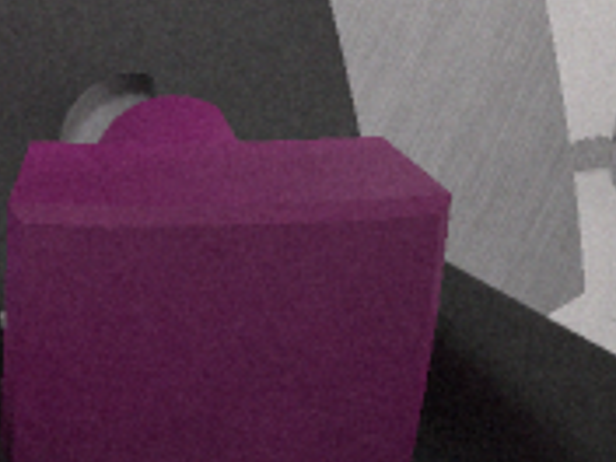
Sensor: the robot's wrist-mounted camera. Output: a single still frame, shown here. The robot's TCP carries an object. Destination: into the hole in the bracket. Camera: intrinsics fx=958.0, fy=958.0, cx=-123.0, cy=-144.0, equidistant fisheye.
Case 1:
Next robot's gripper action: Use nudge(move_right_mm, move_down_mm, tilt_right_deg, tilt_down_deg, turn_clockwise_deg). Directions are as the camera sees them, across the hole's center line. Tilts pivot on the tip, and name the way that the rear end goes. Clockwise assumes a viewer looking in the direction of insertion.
nudge(0.0, 0.0, 14, -2, -16)
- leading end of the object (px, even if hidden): (170, 174)
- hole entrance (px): (128, 142)
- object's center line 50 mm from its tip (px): (205, 342)
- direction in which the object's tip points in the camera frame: [0.24, 0.06, 0.97]
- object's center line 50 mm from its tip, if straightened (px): (354, 311)
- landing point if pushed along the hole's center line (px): (128, 142)
